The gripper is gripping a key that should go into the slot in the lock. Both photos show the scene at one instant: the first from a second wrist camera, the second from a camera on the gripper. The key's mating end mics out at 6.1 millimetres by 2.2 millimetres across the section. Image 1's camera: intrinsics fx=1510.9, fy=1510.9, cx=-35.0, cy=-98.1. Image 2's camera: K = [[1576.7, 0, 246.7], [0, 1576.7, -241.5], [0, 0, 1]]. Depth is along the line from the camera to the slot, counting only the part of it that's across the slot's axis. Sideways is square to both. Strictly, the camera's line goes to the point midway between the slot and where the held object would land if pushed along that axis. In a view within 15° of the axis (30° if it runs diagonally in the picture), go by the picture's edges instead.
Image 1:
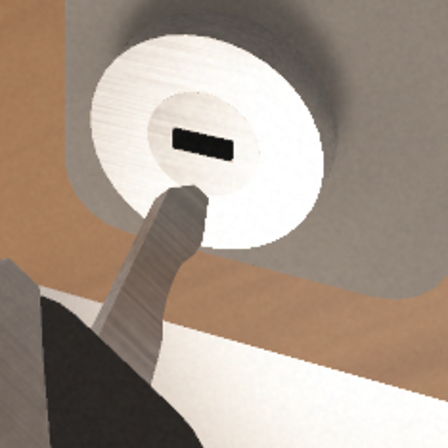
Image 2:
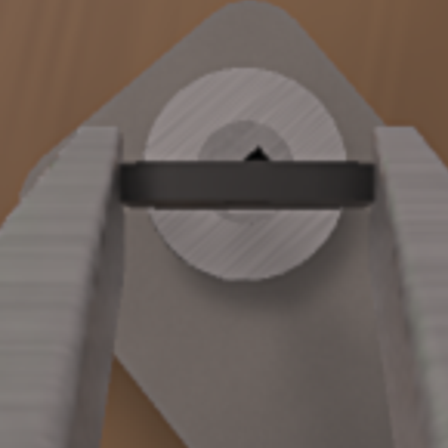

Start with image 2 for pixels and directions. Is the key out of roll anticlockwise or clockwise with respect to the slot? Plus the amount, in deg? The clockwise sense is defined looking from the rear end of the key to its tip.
clockwise, 41°
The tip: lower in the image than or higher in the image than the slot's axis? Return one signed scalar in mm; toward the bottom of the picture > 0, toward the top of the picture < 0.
+4.4
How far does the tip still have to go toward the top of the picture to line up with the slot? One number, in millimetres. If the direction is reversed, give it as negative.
+4.4
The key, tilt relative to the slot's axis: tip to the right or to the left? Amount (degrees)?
right, 5°
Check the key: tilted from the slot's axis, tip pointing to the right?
yes
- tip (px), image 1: (194, 197)
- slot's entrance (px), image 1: (202, 144)
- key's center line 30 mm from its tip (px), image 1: (94, 418)
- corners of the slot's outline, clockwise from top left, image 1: (173, 126), (234, 140), (233, 162), (172, 148)
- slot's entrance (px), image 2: (245, 171)
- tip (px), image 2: (247, 203)
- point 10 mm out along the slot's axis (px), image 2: (252, 165)
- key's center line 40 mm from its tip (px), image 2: (247, 184)
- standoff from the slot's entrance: 13.3 mm
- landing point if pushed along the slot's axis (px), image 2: (238, 209)
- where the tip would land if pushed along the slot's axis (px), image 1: (237, 128)
